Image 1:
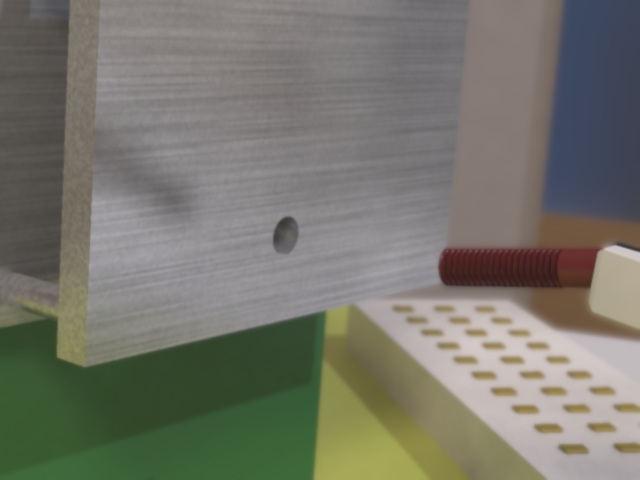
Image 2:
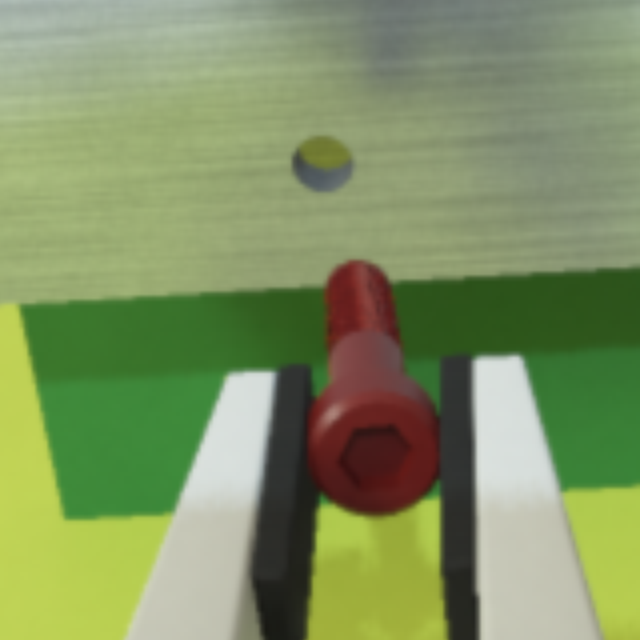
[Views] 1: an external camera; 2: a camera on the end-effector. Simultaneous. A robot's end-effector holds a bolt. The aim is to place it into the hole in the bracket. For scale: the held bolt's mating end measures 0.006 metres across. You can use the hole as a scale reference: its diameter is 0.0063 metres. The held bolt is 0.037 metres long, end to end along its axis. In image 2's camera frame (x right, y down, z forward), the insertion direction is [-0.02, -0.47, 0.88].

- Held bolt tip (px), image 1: (446,267)
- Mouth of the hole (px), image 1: (285,235)
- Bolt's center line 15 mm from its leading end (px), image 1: (540,267)
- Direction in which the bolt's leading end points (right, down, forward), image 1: [-0.84, 0.00, 0.55]
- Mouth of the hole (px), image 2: (323,164)
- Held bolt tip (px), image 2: (357,290)
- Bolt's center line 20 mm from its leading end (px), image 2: (367,370)
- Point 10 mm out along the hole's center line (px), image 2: (315,206)
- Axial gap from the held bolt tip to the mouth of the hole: 27.1 mm
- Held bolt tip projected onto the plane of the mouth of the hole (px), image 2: (371,164)
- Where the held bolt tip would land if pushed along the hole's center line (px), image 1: (305,234)
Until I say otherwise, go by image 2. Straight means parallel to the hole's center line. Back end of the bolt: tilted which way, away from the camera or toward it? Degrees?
Toward the camera, 11°
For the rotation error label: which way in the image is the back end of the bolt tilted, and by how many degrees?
Right, 3°
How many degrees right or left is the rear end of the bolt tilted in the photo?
3° right.
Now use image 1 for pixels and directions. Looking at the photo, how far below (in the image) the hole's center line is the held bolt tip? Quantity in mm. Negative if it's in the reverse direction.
-0.8
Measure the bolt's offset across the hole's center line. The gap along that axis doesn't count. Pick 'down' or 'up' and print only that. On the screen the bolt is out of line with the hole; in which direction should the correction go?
down
